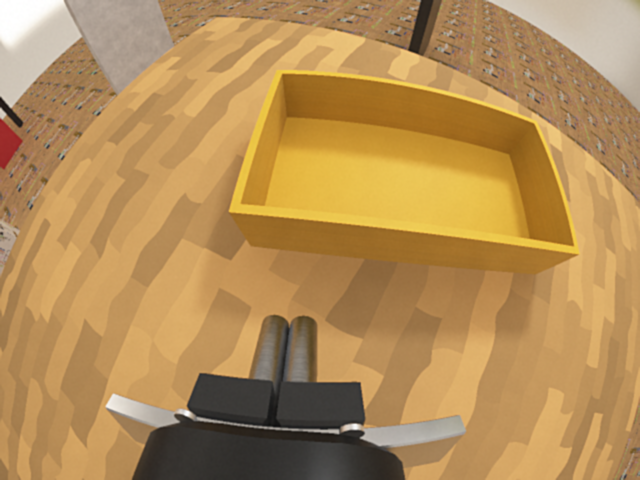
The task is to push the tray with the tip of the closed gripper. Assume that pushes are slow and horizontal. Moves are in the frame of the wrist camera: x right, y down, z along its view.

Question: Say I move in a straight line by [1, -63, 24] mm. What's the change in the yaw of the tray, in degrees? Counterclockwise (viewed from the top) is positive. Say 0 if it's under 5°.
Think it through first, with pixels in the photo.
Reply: The push goes from [290, 326] to [299, 175].
In the photo, it goes mostly up.
The center of mass is at [420, 174]. Projected to the push's height, it's at [430, 156].
The push's line passes left of the center of mass.
Pushing up, left of the center of mass, turns it clockwise.
Answer: -14

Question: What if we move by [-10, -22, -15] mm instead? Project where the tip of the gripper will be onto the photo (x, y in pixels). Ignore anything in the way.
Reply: [251, 274]

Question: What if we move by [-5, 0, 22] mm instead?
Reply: [284, 311]
